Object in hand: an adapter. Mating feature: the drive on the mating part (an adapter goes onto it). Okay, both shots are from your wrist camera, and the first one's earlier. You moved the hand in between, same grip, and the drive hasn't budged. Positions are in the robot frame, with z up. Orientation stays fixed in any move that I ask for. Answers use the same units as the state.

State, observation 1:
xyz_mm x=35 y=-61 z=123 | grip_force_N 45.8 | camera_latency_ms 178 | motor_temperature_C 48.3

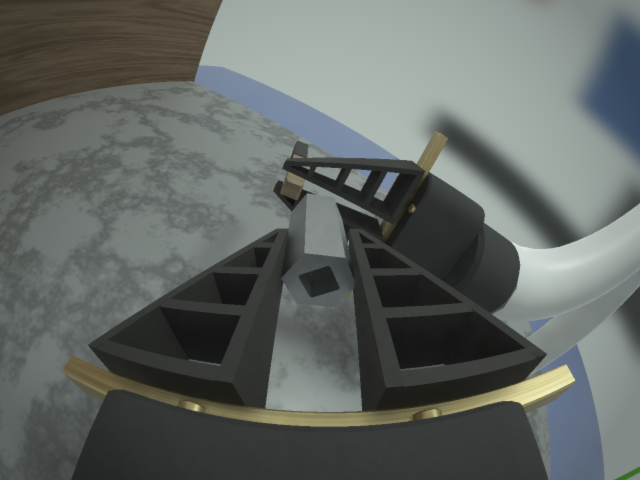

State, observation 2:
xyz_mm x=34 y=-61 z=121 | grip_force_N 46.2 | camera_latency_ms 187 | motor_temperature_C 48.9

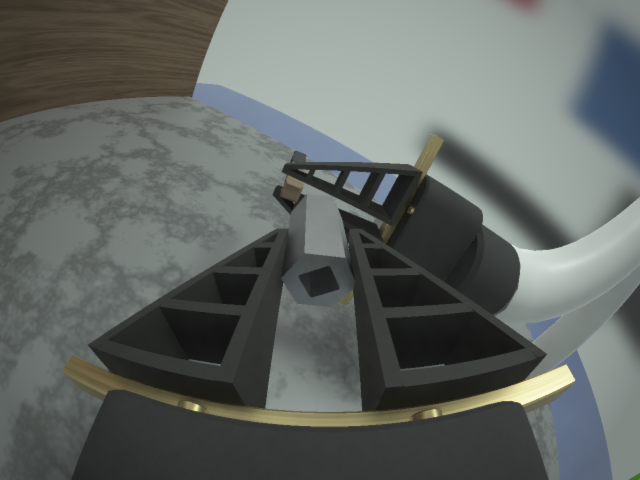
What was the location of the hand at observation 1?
x=35 y=-61 z=123
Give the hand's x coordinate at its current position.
34 mm
